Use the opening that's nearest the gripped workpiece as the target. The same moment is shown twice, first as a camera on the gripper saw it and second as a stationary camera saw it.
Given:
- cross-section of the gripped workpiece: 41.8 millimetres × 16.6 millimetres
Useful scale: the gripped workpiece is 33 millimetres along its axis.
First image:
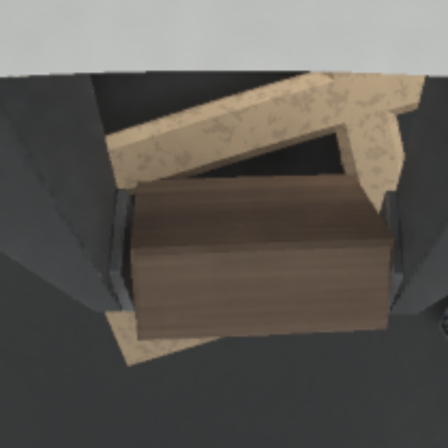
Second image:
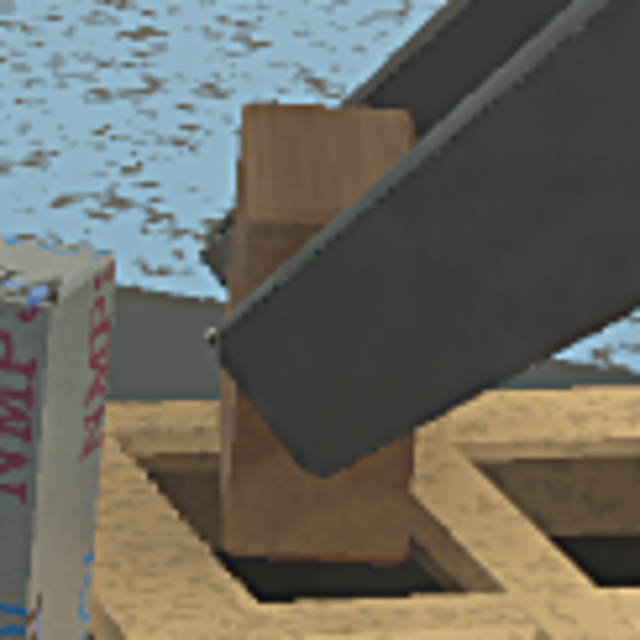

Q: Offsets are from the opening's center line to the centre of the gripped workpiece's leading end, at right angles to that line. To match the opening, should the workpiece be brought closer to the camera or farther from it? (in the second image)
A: Farther

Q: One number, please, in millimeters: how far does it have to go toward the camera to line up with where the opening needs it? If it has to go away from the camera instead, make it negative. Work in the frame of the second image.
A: -1 mm

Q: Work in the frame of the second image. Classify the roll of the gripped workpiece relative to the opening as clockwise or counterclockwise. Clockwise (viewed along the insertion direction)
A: clockwise

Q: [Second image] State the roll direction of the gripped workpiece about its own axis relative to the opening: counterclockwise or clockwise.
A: clockwise
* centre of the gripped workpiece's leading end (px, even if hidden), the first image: (246, 215)
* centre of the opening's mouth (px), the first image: (240, 214)
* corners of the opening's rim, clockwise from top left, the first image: (114, 203), (337, 134), (360, 226), (148, 291)
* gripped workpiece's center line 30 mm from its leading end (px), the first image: (263, 284)
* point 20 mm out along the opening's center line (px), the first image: (252, 256)
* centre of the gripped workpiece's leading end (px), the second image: (308, 493)
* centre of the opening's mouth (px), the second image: (301, 509)
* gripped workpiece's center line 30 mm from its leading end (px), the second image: (332, 188)
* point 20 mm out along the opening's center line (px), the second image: (317, 307)
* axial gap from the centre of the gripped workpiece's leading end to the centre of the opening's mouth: 2 mm
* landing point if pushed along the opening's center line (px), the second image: (306, 512)
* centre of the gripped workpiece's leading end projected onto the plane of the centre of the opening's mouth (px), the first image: (245, 211)
